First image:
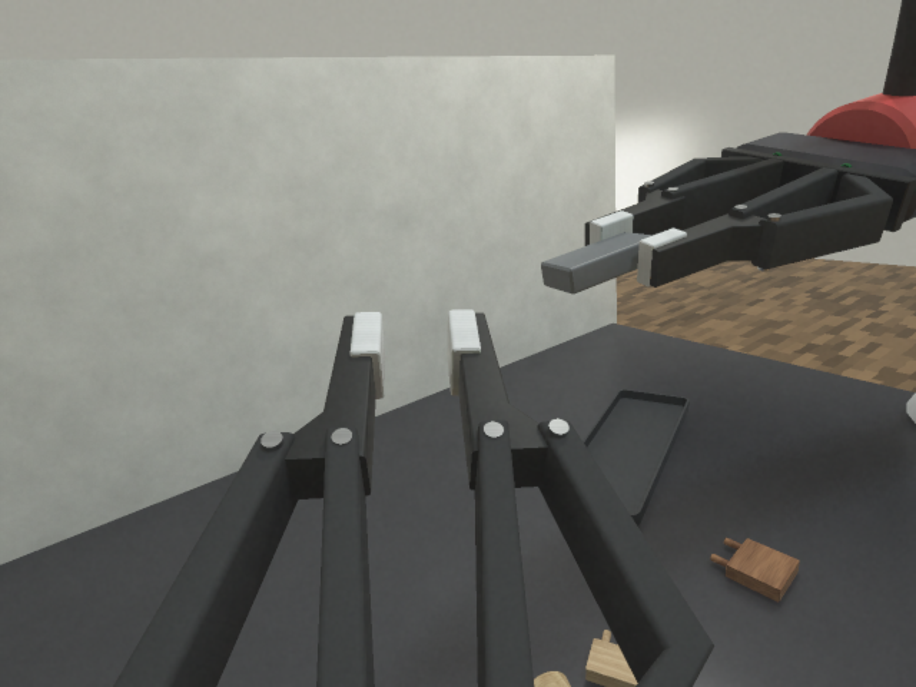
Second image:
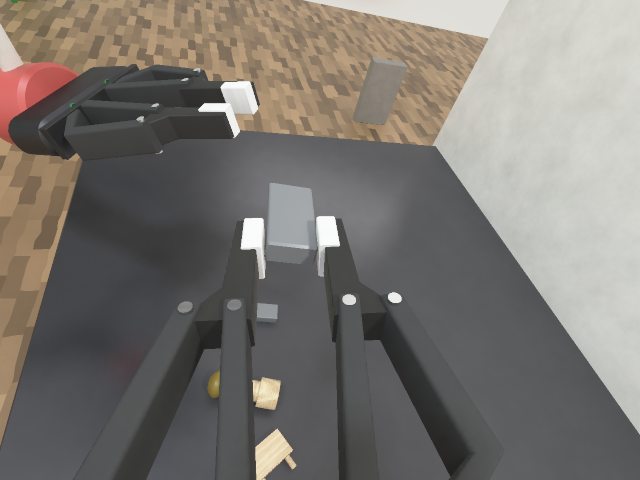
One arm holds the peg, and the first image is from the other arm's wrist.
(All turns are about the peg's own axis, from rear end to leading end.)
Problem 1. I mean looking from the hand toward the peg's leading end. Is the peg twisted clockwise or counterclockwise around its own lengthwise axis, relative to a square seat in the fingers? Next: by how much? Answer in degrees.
11° clockwise
